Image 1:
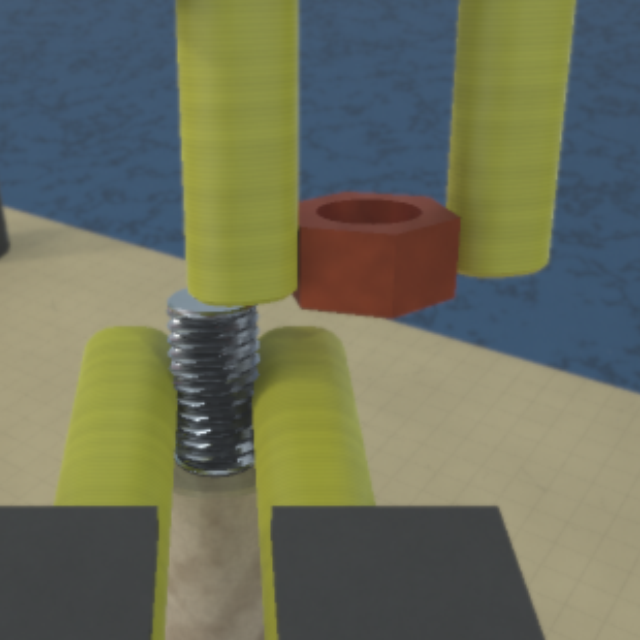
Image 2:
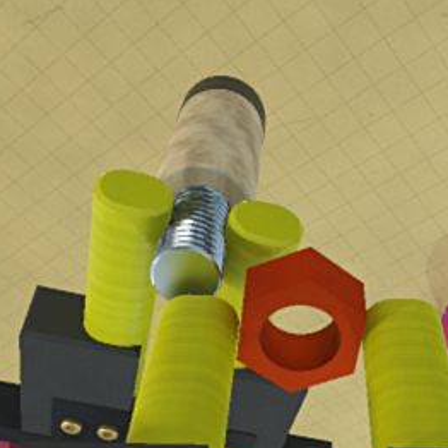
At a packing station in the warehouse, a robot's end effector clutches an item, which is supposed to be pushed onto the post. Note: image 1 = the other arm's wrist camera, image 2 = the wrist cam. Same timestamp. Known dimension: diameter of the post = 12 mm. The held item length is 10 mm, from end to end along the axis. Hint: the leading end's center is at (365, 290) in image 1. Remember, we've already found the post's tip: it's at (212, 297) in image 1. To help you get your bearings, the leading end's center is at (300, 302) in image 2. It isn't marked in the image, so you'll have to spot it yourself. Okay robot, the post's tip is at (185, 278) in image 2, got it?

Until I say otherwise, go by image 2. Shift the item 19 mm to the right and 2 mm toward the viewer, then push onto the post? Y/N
No. That move goes the wrong way. Shift the item 19 mm to the left and 2 mm toward the viewer. Then guide it straight on.
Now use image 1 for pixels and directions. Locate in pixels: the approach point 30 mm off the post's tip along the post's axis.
(204, 48)
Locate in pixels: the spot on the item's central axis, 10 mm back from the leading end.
(368, 212)
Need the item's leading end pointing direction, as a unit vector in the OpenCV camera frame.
[0.03, 0.93, 0.38]
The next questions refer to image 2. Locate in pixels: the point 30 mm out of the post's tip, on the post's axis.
(157, 398)
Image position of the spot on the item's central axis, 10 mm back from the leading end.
(300, 338)
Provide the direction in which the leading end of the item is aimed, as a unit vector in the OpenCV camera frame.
[0.01, -0.62, 0.79]
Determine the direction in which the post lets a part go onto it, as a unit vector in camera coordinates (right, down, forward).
[0.01, -0.61, 0.79]
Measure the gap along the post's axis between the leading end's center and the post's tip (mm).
0
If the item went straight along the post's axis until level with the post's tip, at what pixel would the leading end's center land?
(300, 301)
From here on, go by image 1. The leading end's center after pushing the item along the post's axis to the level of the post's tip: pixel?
(365, 292)
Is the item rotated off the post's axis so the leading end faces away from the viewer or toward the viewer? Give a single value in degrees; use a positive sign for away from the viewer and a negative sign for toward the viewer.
0.5
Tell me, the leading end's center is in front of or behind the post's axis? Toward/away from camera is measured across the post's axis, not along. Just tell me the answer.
Behind
